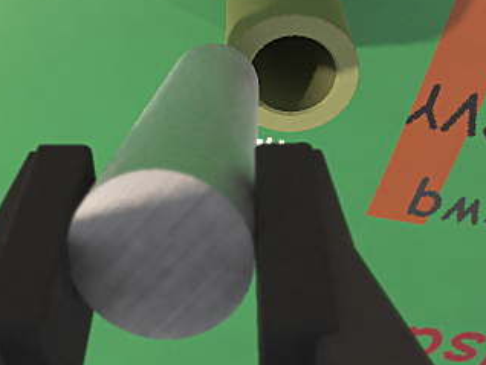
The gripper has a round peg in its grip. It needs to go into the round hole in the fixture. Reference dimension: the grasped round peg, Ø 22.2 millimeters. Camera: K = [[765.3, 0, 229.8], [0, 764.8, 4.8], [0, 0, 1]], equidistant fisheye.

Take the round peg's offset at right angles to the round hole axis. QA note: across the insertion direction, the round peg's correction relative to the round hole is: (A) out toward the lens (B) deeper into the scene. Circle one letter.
B
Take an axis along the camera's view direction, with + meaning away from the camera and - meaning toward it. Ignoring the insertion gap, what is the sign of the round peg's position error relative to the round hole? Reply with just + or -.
-
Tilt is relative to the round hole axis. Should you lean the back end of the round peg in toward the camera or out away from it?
away
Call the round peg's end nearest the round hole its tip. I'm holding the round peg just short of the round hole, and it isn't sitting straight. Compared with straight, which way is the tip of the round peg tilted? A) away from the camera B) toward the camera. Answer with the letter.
A
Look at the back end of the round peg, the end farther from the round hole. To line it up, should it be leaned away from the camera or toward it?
Away
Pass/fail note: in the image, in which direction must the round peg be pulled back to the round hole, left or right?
Right
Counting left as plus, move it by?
-19.8 mm
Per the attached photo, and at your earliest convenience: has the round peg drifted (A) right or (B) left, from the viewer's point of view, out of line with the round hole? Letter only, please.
B
